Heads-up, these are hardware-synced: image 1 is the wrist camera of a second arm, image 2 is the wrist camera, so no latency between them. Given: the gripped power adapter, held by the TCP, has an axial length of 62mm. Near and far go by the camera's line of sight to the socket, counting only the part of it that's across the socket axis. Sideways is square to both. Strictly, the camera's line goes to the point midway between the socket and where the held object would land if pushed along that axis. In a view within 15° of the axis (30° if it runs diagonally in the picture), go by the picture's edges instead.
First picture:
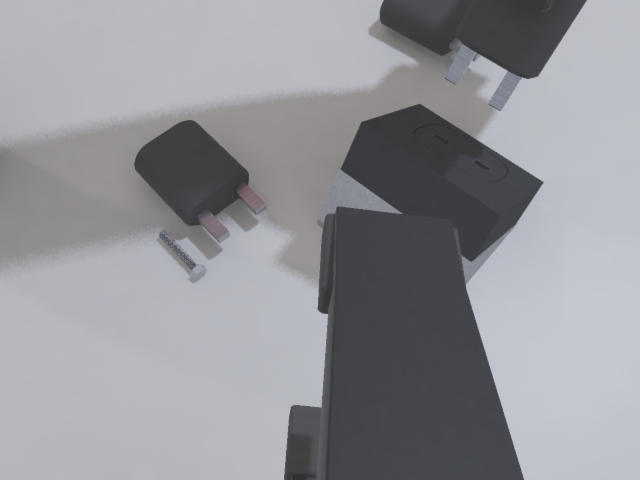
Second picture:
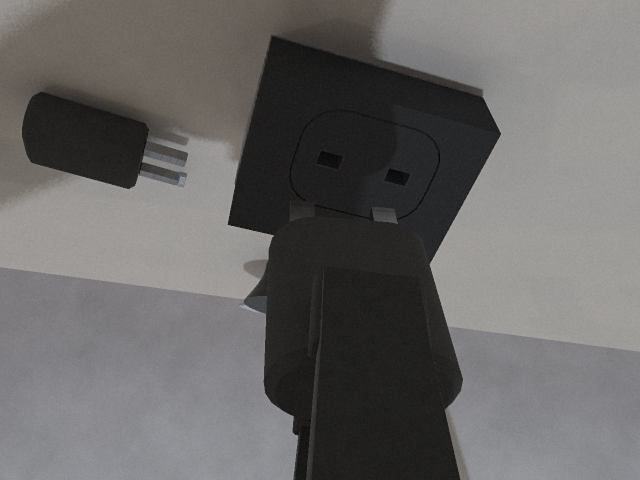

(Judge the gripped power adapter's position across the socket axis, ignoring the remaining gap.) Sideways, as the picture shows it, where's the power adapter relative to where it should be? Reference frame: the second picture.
Too far left
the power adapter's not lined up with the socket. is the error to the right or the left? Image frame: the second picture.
to the left
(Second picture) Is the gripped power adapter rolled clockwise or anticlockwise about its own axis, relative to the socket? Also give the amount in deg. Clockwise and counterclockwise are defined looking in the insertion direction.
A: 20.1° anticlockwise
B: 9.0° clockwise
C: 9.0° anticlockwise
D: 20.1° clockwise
C
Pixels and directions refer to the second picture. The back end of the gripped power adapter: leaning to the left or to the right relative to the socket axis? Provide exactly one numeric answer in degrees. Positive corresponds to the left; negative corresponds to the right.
-2.4
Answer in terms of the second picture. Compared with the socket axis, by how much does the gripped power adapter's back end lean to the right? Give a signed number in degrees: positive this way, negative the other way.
2.4
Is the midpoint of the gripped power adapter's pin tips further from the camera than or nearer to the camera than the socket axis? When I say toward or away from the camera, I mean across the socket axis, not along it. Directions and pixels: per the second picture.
nearer
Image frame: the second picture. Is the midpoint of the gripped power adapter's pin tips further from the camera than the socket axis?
no
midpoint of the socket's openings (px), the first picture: (461, 151)
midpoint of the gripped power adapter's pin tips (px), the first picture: (472, 94)
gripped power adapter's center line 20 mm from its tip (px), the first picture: (497, 52)
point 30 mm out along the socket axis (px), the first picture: (494, 92)
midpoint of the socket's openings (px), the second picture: (363, 169)
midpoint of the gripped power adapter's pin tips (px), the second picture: (341, 209)
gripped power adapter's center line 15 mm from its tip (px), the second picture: (346, 243)
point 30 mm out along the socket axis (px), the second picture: (370, 229)
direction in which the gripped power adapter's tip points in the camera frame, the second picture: [-0.04, -0.62, 0.79]
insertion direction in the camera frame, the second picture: [0.00, -0.63, 0.78]
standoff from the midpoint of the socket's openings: 24.6 mm
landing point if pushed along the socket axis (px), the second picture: (339, 161)
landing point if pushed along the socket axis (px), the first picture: (447, 141)
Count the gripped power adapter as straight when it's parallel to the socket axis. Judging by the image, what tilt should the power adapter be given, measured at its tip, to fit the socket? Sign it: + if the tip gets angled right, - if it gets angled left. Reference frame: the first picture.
2.3°
